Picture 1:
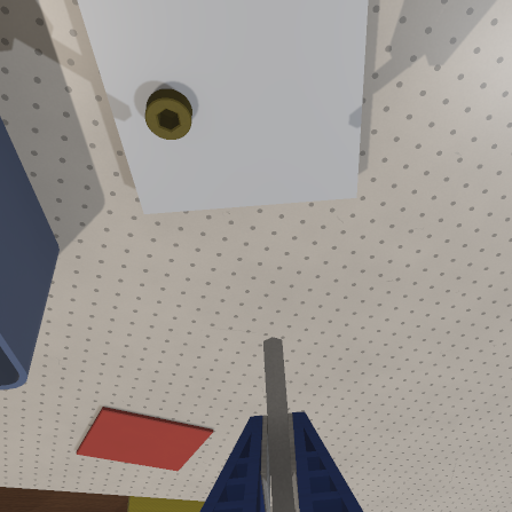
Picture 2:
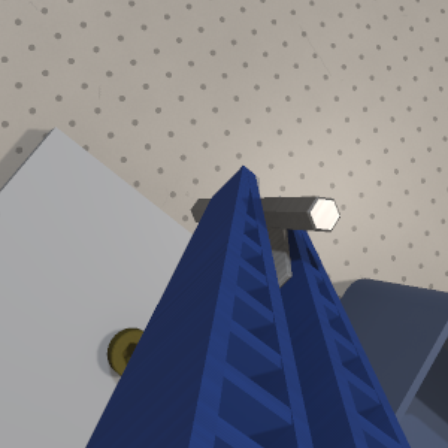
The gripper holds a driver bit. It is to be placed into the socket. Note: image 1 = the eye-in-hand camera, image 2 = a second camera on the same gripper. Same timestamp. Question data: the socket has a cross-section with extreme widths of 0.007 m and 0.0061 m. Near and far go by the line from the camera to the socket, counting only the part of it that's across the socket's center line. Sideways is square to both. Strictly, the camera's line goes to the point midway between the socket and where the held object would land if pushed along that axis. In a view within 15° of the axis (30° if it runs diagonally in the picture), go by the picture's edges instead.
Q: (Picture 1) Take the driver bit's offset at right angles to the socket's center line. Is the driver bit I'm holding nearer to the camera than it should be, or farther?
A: It's farther than it should be.
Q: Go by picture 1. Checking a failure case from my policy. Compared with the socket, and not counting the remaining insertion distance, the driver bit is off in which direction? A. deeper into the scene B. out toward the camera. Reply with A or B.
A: A
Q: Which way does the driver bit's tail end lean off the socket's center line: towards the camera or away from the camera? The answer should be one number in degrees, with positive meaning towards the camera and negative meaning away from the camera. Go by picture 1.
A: 0
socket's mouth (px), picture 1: (168, 120)
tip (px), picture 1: (272, 342)
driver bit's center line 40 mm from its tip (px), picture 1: (281, 473)
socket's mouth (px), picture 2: (134, 354)
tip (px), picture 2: (202, 211)
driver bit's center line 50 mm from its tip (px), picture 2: (298, 213)
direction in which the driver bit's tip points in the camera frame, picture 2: [-0.42, 0.14, 0.90]
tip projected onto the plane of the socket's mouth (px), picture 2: (136, 209)
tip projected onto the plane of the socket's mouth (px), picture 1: (263, 202)
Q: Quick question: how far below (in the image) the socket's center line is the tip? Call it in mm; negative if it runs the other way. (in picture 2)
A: -39
